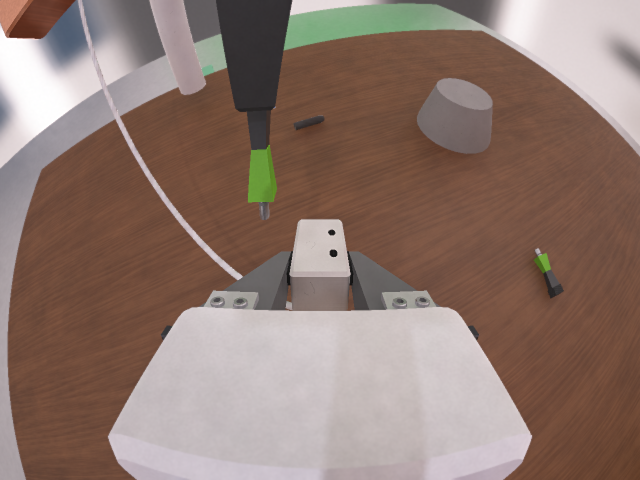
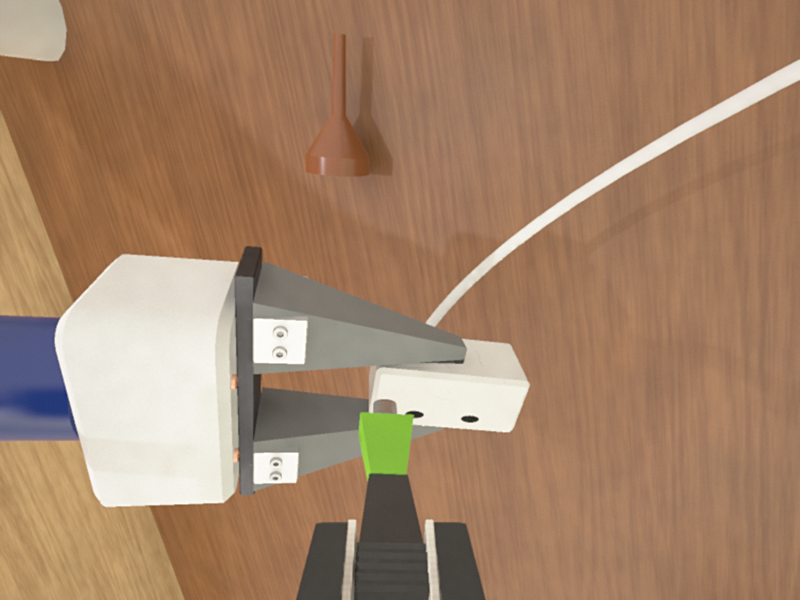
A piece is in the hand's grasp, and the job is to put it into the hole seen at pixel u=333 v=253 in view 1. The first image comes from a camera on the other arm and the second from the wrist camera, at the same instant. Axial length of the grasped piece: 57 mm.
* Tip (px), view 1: x=264, y=216
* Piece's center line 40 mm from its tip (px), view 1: x=259, y=115
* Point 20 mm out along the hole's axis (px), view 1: x=334, y=215
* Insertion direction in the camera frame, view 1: [0.00, 0.88, 0.47]
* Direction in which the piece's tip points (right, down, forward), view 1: [-0.01, 0.88, 0.47]
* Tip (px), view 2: x=385, y=403
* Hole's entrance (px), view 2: x=414, y=414
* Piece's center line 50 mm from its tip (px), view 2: x=390, y=569
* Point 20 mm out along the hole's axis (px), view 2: x=419, y=454
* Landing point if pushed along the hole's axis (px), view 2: x=382, y=351
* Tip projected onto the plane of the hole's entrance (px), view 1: x=270, y=272

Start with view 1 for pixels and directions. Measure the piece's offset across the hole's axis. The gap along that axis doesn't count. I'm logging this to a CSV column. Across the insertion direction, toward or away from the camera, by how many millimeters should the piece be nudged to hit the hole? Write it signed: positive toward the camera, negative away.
-14.8

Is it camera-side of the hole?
Yes.

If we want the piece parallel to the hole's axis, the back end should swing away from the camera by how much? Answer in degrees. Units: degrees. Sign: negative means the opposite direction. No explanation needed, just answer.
0

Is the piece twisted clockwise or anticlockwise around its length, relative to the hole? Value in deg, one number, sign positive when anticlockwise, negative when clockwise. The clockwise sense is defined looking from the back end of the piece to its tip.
3

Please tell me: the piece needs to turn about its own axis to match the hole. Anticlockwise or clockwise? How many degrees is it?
Clockwise, 3°

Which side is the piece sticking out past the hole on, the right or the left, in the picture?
left

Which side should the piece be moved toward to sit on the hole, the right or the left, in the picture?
right

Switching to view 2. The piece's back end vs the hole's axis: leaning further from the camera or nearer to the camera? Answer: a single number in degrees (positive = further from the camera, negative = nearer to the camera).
1
